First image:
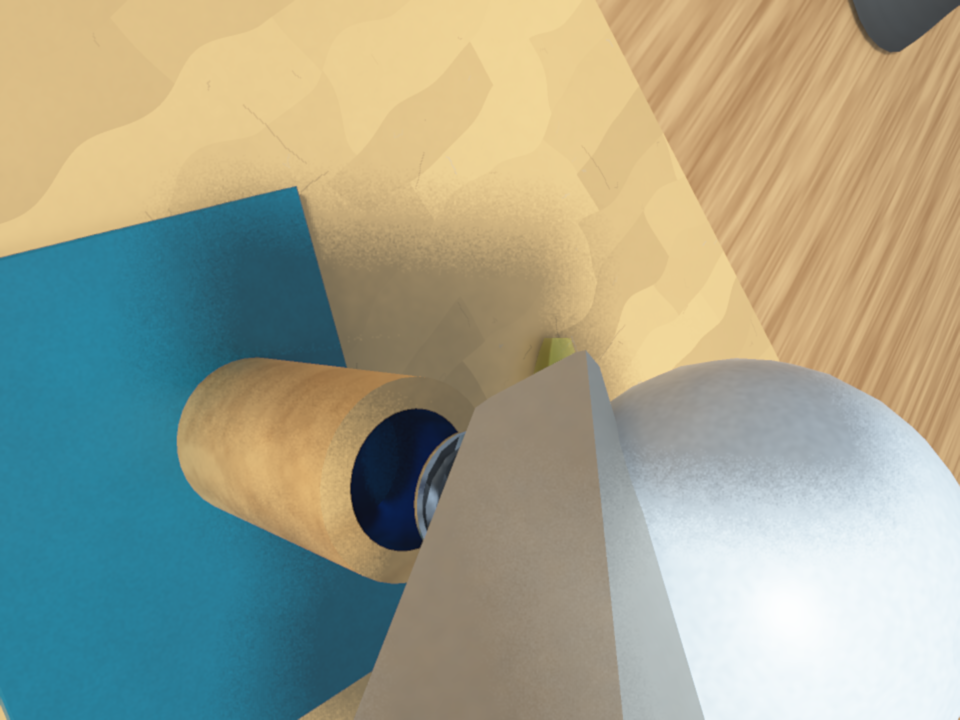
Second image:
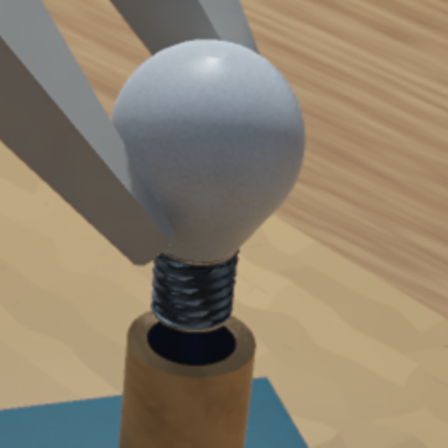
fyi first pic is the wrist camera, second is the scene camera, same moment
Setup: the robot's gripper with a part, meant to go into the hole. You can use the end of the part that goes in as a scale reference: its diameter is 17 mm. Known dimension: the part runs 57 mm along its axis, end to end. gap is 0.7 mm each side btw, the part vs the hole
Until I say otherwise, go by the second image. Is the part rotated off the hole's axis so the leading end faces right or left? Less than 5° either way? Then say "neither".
neither

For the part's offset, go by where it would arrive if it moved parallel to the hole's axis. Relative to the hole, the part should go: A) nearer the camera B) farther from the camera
B

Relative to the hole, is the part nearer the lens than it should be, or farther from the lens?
Nearer

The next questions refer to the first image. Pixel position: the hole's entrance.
(412, 479)

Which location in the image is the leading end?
(467, 495)

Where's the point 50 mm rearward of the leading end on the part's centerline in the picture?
(866, 608)

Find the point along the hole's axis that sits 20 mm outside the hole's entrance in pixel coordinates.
(515, 508)

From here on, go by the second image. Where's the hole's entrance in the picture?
(191, 340)

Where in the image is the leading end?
(191, 310)

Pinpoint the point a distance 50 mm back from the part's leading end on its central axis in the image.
(211, 87)

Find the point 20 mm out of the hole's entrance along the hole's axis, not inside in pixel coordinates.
(199, 256)

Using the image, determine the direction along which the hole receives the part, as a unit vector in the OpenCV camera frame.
[-0.08, 0.80, 0.59]

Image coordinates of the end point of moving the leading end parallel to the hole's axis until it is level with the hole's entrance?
(187, 346)

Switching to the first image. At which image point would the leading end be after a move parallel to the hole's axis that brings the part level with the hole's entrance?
(426, 484)
